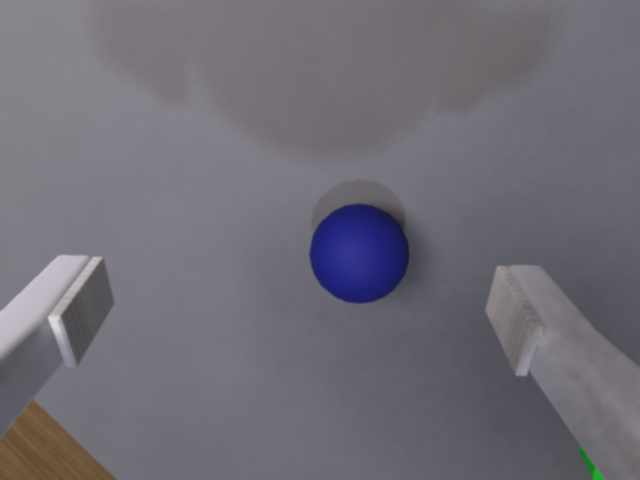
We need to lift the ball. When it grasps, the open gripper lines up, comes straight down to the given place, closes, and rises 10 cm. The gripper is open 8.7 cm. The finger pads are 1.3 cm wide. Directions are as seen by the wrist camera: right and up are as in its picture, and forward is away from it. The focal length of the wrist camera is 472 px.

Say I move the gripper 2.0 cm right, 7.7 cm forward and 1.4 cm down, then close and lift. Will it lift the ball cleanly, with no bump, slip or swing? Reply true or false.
false

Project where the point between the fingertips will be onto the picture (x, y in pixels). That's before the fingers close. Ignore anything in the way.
(359, 300)

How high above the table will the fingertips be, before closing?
3.8 cm
